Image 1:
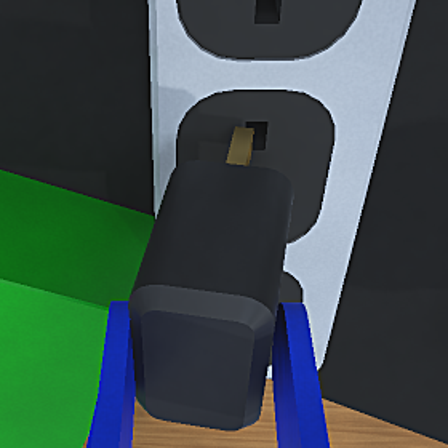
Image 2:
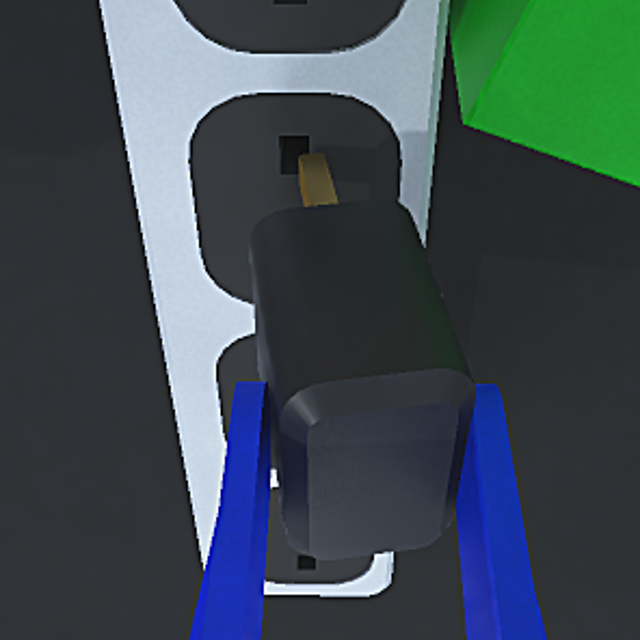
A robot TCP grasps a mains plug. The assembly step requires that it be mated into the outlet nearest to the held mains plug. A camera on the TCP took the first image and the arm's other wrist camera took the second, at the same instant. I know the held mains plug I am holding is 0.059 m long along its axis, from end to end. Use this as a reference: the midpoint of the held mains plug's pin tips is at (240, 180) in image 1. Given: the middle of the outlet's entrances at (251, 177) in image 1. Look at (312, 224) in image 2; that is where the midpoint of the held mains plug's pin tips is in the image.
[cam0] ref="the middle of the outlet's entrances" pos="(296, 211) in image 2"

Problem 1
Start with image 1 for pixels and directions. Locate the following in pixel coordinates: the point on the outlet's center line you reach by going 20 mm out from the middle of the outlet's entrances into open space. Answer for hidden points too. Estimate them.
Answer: (256, 233)
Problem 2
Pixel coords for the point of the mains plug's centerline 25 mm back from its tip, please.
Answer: (223, 251)
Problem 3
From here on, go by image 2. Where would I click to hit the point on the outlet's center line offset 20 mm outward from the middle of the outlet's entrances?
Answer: (291, 285)
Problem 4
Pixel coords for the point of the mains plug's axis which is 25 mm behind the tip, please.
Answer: (336, 320)
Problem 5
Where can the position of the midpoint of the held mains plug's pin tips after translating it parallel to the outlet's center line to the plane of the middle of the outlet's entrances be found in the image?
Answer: (312, 215)
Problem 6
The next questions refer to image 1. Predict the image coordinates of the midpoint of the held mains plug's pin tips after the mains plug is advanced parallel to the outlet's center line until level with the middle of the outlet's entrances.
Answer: (239, 174)
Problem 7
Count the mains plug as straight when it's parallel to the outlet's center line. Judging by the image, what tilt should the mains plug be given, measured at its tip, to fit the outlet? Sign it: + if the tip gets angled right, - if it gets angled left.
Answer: -10°
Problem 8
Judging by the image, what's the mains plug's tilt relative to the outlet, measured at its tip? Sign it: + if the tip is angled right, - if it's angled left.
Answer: 10°
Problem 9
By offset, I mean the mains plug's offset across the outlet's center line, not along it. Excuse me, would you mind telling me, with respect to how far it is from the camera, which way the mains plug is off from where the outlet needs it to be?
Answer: Too near the camera
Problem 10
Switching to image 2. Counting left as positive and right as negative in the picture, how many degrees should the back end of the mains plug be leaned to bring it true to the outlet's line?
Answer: 10°
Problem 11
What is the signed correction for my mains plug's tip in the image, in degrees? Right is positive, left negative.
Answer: 10°
